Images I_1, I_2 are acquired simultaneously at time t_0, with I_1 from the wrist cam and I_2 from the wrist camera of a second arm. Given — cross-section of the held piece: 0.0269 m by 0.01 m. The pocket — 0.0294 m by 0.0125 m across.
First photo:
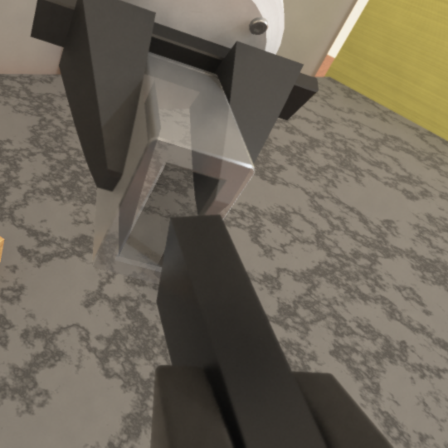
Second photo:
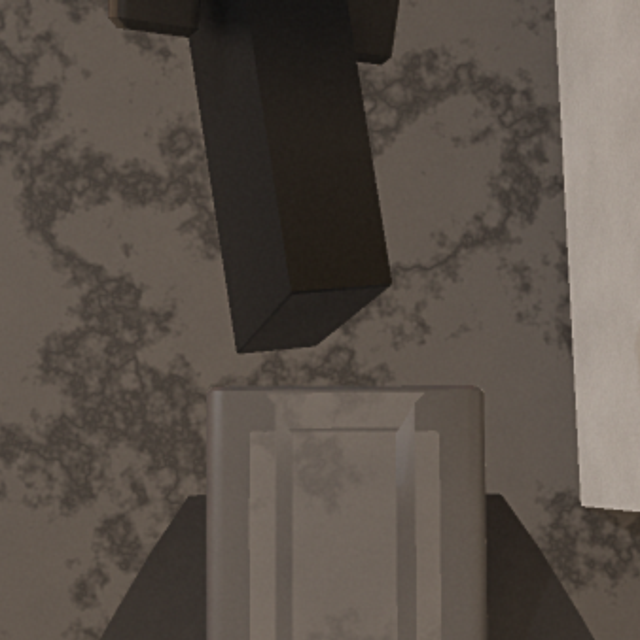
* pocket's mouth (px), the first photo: x=165, y=223
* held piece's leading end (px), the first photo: x=185, y=261
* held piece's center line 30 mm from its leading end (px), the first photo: x=230, y=397
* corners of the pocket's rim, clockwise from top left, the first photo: x=166, y=165, x=221, y=182, x=165, y=270, x=118, y=258
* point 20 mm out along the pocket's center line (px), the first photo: x=173, y=291
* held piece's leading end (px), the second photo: x=305, y=324
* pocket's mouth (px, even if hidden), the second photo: x=344, y=413
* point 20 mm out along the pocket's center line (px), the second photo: x=343, y=225
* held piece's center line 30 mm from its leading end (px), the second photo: x=263, y=51
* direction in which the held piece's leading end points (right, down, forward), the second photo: [0.15, 0.99, -0.04]
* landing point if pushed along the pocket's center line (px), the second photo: x=306, y=414
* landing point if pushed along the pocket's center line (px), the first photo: x=180, y=230
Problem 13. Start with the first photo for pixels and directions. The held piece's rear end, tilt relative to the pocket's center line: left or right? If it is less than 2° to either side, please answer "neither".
right
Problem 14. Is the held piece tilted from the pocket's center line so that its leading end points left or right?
left
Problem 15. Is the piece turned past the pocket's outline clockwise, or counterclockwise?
counterclockwise
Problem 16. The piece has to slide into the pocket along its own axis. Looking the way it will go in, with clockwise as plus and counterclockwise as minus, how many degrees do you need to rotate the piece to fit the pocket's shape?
+17°
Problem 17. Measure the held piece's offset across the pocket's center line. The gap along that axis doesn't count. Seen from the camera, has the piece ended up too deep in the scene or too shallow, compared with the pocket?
Too deep
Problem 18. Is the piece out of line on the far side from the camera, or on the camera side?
On the far side from the camera, 2.8 mm.
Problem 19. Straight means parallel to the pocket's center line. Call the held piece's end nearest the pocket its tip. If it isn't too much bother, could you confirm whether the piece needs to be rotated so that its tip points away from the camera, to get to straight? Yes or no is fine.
Yes
